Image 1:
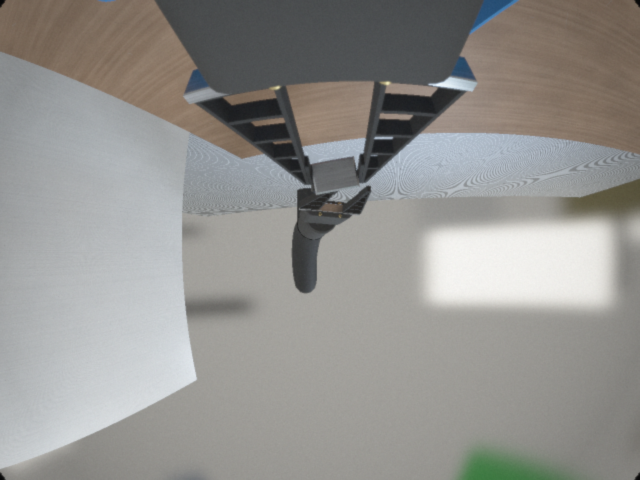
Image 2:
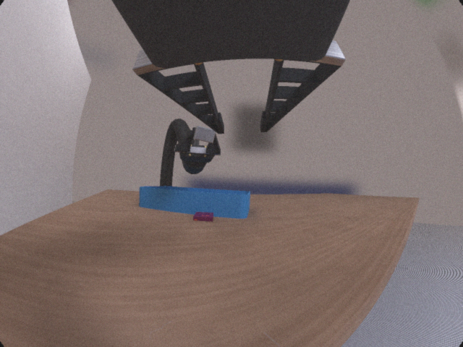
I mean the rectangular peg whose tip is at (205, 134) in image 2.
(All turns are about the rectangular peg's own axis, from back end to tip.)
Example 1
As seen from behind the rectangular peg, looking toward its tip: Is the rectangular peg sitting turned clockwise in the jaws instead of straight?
no

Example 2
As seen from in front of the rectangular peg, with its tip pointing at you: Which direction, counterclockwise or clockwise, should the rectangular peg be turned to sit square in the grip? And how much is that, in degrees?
counterclockwise, 8.4 degrees

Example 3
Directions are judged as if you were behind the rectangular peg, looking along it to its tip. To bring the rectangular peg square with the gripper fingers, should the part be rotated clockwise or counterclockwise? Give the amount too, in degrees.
clockwise, 8.4 degrees
